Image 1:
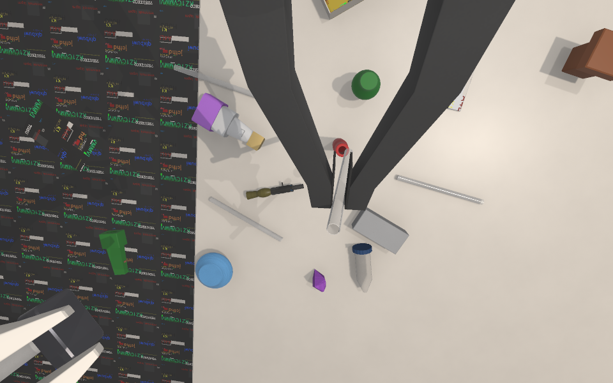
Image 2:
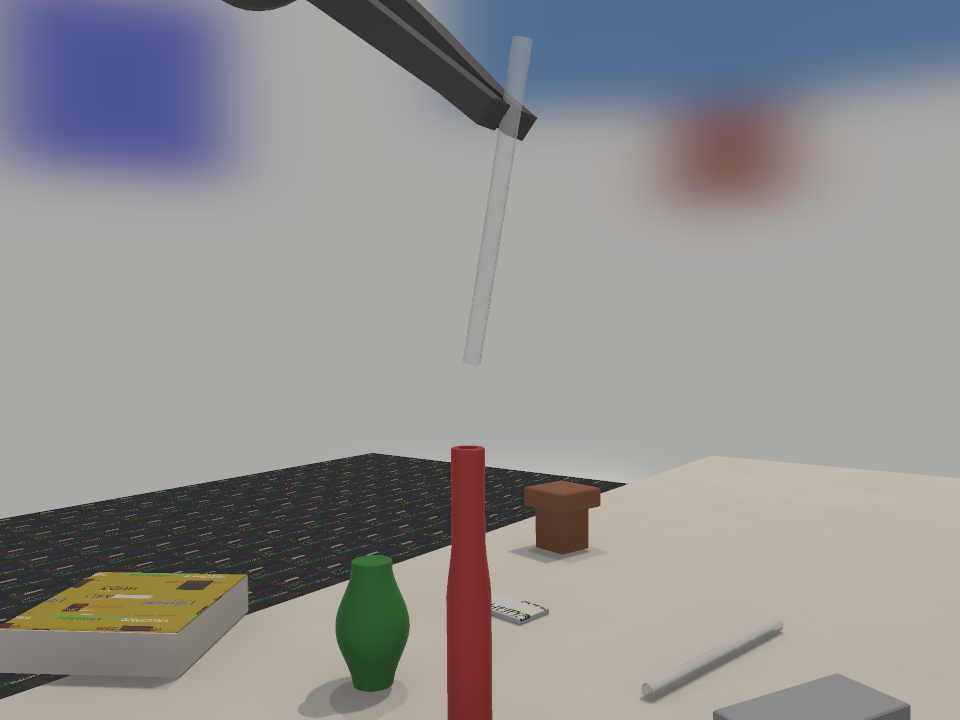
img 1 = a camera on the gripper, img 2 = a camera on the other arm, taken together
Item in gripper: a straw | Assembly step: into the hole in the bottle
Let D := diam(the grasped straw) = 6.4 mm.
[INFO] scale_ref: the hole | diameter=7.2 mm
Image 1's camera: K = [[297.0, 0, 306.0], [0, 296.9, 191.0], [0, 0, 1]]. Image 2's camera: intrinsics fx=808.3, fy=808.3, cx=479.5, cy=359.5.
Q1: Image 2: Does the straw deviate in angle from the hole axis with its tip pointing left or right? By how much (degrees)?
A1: 9 degrees left
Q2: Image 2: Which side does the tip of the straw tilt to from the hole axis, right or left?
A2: Left
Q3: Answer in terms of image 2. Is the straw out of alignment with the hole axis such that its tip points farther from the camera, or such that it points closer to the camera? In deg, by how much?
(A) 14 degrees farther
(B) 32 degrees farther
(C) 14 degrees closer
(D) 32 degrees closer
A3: A
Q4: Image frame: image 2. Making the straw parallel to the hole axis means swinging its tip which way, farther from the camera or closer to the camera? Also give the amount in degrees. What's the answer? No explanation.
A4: 14 degrees closer
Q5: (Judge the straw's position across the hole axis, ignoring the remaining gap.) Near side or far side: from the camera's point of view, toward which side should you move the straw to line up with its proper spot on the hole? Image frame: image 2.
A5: Near side
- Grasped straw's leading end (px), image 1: [348, 152]
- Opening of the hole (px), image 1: [342, 150]
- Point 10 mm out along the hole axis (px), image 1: [342, 151]
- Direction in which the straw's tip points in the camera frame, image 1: [0.19, -0.44, 0.88]
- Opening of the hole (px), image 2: [467, 447]
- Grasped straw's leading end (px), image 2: [471, 362]
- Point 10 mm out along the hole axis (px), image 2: [467, 419]
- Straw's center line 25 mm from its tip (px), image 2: [482, 293]
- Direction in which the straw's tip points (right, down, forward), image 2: [-0.15, 0.95, 0.27]
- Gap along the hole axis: 29.6 mm
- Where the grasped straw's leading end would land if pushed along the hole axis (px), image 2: [472, 446]
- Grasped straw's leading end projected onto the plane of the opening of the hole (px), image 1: [346, 149]
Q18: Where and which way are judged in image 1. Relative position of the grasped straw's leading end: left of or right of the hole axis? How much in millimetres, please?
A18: 3.6 mm right
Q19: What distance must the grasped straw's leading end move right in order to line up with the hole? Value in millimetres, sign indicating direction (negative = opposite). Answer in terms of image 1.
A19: -3.6
